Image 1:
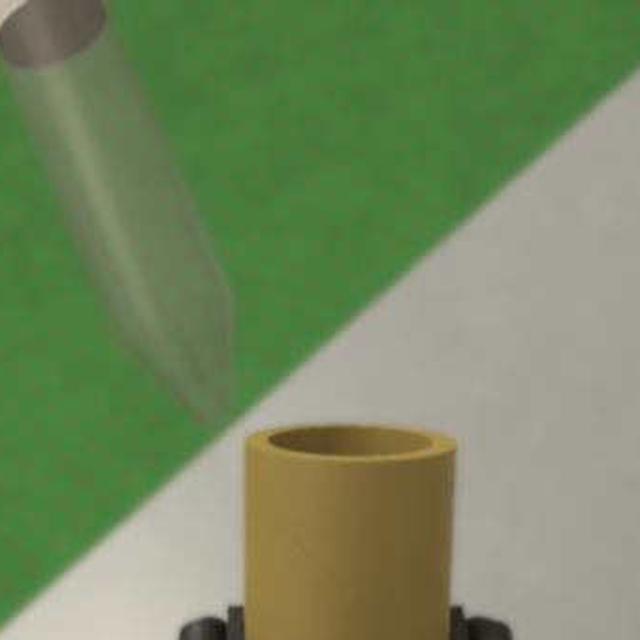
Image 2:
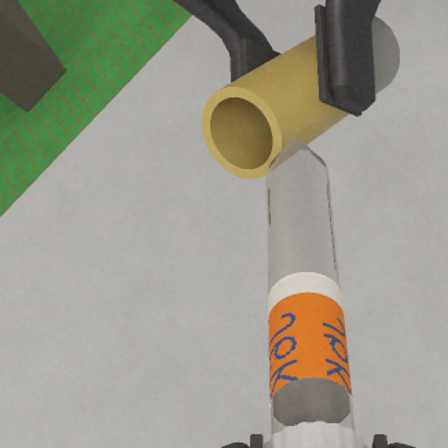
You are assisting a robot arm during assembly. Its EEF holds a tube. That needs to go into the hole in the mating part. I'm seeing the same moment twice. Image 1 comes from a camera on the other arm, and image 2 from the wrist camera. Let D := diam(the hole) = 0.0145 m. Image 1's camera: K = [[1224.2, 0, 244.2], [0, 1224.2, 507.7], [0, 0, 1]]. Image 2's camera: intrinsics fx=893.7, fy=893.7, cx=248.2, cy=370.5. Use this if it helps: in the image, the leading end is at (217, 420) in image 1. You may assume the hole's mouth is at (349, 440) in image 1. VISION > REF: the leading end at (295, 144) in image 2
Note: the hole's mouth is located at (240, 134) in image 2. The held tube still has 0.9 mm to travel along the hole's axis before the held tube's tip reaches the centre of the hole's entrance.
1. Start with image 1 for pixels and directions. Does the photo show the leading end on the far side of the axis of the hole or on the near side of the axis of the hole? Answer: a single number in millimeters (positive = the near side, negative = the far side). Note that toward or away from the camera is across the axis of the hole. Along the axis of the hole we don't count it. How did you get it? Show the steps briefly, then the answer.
Image 1: leading end at (217, 420), hole at (349, 440)
Image 2: leading end at (295, 144), hole at (240, 134)
Let g be the gap along the axis, d the offset away from image 1's camera, and s the offset to the right in image 1
s ≈ -11.8 mm
In image 1 it looks 1.6 mm out along the axis: 0.98 g + 0.18 d + 0.01 s = 1.6
In image 2 it looks 7.1 mm across the axis (down is positive): 0.98 d - 0.21 s = 7.1
Solving: g = 0.9 mm, d = 4.7 mm
Answer: -4.7
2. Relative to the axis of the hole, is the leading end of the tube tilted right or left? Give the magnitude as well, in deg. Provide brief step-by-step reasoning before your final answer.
Leading end at (217, 420)
30 mm back along its center line: (99, 141)
If it were straight, that would be at (216, 74)
The difference has a component of 130.1 px left
At about 10.97 px/mm, that's 130.1 / 10.97 = 11.9 mm
Its back end leans asin(11.9 / 30) = 23° that way, so its leading end points right
Answer: Right, 23°
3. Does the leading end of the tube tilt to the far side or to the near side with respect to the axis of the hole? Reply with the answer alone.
Near side
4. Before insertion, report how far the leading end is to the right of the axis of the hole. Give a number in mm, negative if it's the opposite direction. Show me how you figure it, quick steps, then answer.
Leading end at (217, 420), hole at (349, 440)
Gap along the axis ≈ 0.9 mm
Pushed straight in, it lands at (217, 430)
Its miss has a component of 131.9 px left
Scale that way ≈ 11.15 px/mm
Offset = 131.9 / 11.15 = 11.8 mm
Answer: -11.8
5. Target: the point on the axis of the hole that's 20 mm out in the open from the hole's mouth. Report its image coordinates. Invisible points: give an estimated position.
(354, 205)
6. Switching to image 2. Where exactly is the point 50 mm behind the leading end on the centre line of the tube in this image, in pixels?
(306, 332)
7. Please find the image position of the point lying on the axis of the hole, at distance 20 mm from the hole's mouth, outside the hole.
(181, 172)
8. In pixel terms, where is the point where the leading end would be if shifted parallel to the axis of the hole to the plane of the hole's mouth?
(297, 142)
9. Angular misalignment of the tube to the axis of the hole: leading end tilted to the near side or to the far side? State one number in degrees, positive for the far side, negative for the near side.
19
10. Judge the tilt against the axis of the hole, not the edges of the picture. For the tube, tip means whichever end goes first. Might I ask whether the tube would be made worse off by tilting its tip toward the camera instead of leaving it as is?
No
